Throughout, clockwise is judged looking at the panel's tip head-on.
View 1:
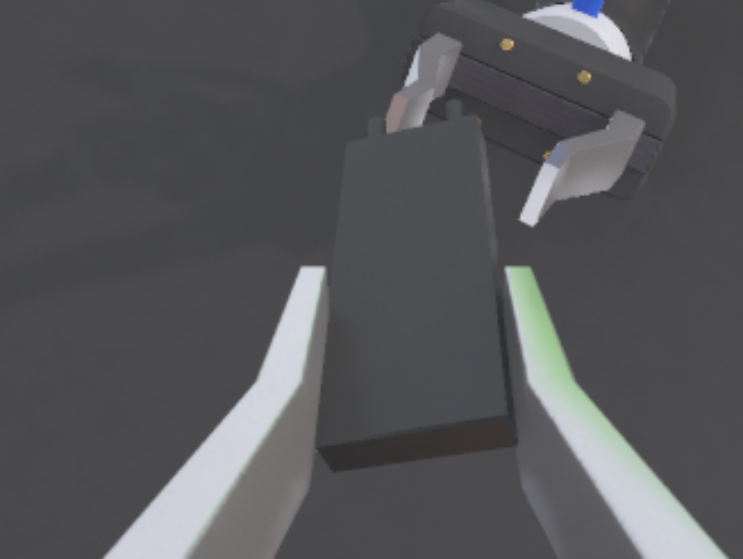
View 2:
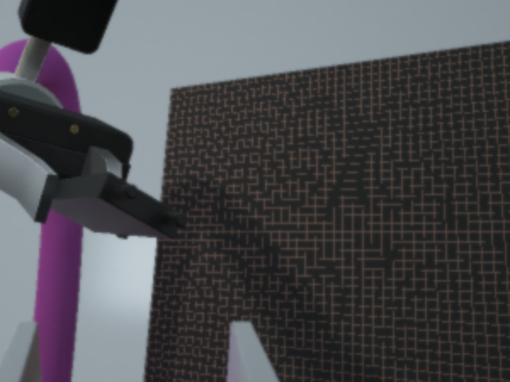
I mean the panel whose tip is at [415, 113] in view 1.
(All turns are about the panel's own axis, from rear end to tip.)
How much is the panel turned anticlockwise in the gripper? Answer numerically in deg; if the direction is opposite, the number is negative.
-16
